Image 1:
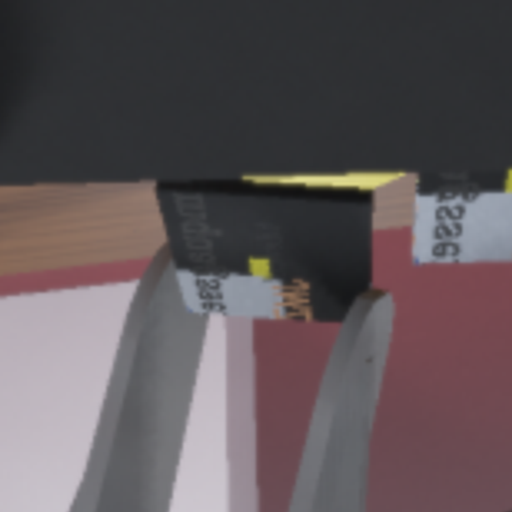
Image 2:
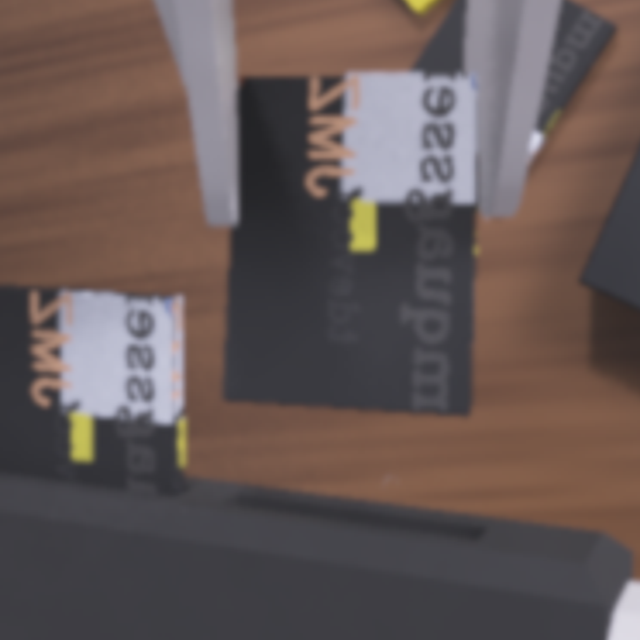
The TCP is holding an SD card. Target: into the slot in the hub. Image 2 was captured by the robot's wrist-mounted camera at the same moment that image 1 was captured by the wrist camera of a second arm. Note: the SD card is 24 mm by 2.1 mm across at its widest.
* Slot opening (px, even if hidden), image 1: (244, 149)
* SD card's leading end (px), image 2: (344, 408)
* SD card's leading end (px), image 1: (263, 188)
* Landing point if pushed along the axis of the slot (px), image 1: (260, 130)
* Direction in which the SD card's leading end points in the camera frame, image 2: [-0.04, 0.99, -0.11]
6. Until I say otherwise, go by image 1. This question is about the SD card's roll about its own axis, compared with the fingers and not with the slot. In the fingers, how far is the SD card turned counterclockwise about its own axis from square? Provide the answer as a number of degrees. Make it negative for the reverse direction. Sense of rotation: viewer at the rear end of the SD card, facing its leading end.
-16
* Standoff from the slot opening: 9.3 mm
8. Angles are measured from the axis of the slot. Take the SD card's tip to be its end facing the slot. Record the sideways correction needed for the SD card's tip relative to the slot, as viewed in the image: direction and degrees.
Right, 2°
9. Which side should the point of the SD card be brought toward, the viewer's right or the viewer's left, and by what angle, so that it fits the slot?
The viewer's right, 2°
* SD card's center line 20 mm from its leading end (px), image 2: (352, 198)
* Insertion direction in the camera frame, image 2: [0.00, 1.00, 0.06]
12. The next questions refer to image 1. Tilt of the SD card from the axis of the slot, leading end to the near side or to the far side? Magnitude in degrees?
10 degrees to the near side
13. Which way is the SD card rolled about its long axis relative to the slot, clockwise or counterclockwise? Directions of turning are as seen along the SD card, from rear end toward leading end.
Counterclockwise
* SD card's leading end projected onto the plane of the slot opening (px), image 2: (344, 504)
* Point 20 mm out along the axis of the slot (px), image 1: (253, 266)
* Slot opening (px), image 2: (350, 515)
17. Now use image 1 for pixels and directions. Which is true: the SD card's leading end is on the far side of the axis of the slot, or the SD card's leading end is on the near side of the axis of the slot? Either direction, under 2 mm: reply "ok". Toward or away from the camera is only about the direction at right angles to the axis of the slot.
Far side
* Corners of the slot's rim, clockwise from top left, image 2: (220, 504), (236, 493), (488, 527), (478, 540)
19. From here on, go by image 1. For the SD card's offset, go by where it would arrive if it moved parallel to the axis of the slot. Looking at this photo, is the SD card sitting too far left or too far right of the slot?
It's sitting too far right.
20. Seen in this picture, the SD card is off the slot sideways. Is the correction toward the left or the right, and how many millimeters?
Toward the left, 1.8 mm
